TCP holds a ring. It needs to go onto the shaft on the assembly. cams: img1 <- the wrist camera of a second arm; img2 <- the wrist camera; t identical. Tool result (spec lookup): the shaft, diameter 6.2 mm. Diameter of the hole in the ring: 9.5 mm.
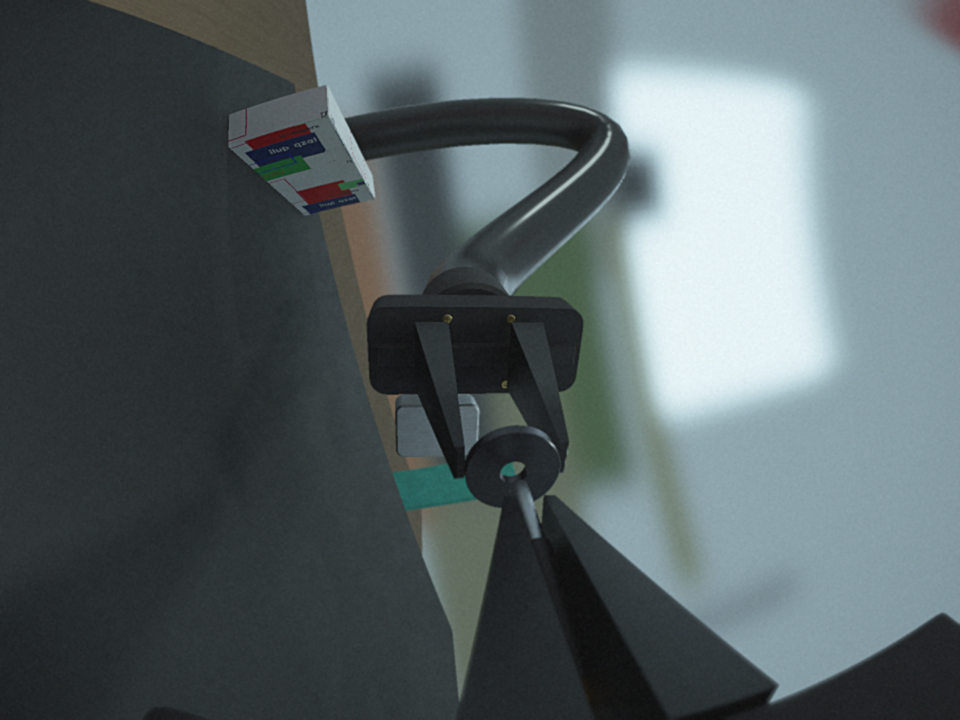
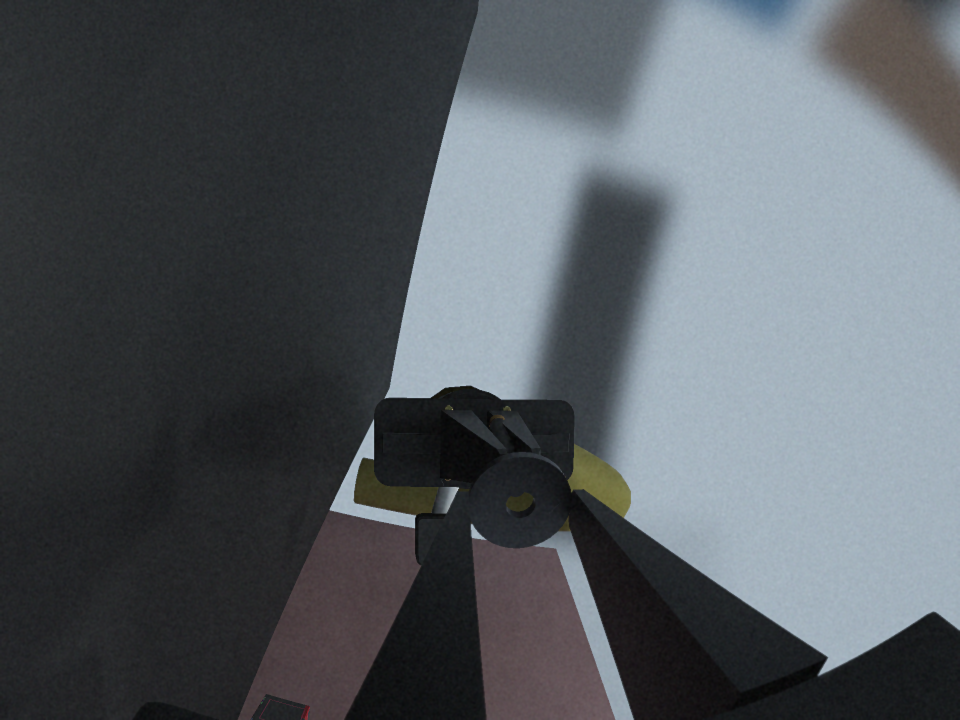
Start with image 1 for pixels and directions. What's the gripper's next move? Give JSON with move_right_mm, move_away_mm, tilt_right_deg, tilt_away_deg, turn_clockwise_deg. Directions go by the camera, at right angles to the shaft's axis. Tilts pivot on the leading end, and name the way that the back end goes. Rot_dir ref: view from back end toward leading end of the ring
{"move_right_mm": 0.0, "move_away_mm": 0.0, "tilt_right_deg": 0, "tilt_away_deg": 0, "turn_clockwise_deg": 0}
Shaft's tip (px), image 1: (518, 486)
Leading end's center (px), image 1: (513, 473)
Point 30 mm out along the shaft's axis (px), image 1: (502, 437)
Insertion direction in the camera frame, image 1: [0.13, 0.39, -0.91]
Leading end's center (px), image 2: (518, 498)
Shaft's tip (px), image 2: (516, 488)
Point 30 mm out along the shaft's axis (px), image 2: (529, 534)
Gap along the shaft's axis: 7.5 mm
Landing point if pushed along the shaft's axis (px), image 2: (516, 488)
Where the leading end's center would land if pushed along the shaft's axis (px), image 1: (518, 486)
